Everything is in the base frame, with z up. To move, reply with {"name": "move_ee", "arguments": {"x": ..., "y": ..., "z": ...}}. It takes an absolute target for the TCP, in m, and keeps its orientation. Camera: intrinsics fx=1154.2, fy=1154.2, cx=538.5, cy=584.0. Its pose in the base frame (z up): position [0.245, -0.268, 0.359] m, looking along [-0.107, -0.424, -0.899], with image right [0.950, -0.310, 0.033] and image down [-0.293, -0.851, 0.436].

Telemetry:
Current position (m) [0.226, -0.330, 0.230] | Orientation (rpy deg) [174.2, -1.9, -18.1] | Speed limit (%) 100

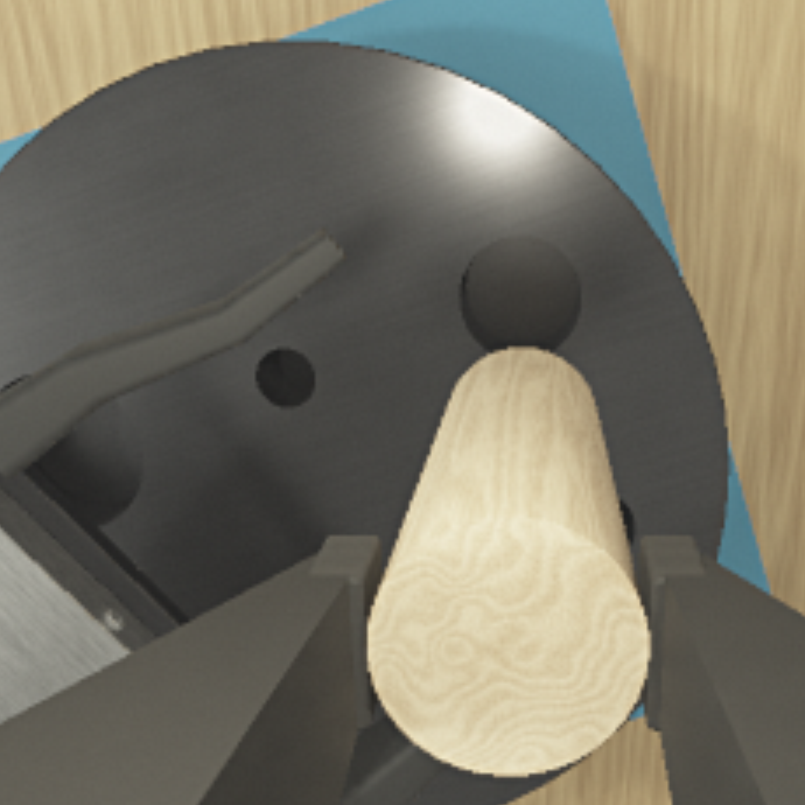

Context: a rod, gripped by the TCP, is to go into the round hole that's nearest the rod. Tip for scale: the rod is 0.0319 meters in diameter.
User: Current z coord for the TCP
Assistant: 0.230 m
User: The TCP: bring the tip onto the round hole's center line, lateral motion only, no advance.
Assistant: {"name": "move_ee", "arguments": {"x": 0.230, "y": -0.312, "z": 0.228}}
